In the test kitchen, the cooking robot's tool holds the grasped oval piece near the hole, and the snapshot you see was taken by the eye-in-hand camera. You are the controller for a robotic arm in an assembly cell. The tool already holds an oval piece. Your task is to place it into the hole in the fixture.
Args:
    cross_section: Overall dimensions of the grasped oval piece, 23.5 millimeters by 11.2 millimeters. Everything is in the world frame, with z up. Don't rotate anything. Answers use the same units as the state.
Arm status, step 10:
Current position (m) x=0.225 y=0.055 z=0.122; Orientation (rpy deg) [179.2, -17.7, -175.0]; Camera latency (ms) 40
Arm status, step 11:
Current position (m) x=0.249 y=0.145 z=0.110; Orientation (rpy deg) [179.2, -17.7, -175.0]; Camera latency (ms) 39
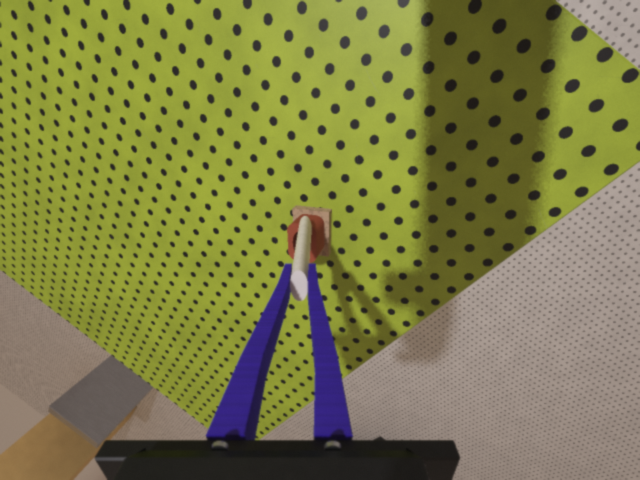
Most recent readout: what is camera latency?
39 ms
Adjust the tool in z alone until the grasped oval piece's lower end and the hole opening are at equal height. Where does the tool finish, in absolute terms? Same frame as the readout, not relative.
x=0.249 y=0.145 z=0.105
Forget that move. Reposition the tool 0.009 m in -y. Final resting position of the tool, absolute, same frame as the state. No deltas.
x=0.249 y=0.136 z=0.110
